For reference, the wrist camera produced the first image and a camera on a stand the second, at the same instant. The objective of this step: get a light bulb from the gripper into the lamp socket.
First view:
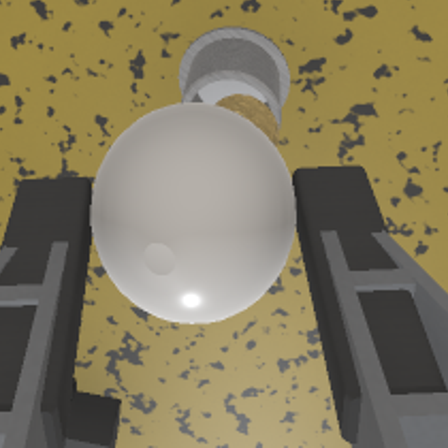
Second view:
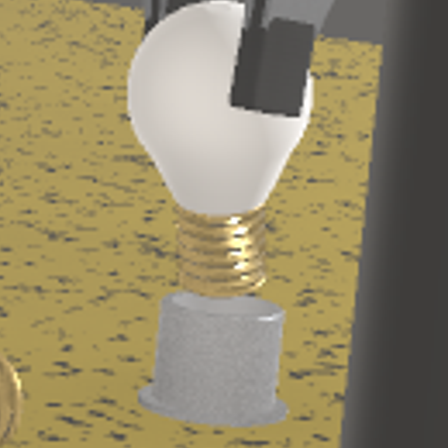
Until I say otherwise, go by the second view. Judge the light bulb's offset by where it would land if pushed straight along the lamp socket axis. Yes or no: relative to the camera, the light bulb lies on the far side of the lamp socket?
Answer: Yes
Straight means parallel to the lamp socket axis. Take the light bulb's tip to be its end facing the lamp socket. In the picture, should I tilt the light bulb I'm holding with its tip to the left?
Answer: Yes
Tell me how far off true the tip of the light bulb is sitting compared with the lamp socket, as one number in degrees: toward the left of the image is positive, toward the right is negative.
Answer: -6°
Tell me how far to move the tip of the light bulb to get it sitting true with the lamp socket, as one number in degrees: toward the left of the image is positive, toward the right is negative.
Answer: 6°
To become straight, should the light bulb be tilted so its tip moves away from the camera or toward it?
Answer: It should be tilted so its tip moves toward the camera.
